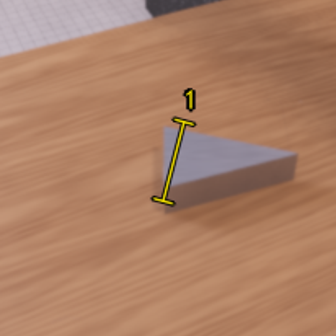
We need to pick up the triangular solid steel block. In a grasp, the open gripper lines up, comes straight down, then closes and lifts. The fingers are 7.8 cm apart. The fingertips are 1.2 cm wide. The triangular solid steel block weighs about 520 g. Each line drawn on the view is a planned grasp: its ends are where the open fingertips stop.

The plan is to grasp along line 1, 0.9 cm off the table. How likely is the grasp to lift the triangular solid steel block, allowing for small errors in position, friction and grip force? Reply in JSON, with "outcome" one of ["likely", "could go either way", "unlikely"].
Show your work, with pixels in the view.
Open fingertips: [163, 201] and [184, 121]
Way in: a finger hits the triangular solid steel block at [171, 185].
Answer: {"outcome": "unlikely"}
